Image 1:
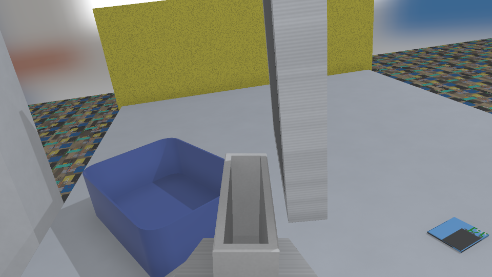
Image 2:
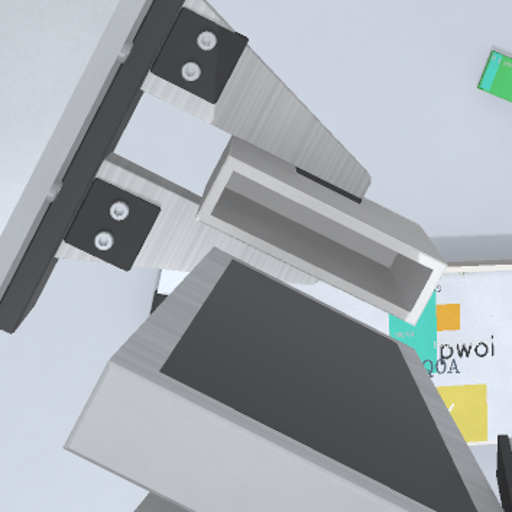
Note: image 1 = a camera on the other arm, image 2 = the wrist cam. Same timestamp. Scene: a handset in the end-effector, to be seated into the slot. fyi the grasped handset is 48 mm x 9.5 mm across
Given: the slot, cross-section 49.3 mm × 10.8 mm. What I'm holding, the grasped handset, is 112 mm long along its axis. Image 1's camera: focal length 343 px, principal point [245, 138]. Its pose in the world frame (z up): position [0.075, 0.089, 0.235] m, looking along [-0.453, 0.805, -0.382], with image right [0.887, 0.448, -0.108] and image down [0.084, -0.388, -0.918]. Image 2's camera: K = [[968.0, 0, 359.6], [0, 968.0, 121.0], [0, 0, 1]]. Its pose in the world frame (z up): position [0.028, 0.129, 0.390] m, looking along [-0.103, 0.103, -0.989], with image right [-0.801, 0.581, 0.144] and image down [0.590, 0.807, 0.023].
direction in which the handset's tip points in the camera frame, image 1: [0.11, 0.87, 0.47]
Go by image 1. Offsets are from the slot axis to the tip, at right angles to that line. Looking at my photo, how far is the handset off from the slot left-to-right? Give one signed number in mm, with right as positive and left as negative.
+14.8 mm
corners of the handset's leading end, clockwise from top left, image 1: [275, 134], [298, 131], [324, 219], [290, 222]
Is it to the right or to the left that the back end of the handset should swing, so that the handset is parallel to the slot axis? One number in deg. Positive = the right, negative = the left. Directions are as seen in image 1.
6
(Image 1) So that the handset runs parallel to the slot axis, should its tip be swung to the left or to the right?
left
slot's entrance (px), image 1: [246, 190]
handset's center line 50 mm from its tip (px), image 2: [304, 371]
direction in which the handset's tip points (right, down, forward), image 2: [-0.06, 0.03, 1.00]
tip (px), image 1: [295, 168]
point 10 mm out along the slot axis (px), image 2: [326, 254]
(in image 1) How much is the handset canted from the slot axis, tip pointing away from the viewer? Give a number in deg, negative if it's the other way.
7
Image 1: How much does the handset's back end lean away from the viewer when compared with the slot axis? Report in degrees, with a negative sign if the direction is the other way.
-7
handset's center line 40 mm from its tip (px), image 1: [287, 35]
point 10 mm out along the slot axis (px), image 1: [246, 160]
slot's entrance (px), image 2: [323, 242]
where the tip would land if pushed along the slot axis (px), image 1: [294, 185]
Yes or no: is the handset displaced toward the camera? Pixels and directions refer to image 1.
No
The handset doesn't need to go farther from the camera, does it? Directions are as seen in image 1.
No, it doesn't.
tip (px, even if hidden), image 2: [304, 317]
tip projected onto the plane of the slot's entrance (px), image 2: [303, 308]
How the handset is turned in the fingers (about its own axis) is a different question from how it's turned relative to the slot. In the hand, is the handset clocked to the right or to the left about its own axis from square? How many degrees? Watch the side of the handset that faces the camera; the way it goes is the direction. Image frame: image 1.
left, 28°
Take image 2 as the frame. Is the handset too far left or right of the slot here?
left
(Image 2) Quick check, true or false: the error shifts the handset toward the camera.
False
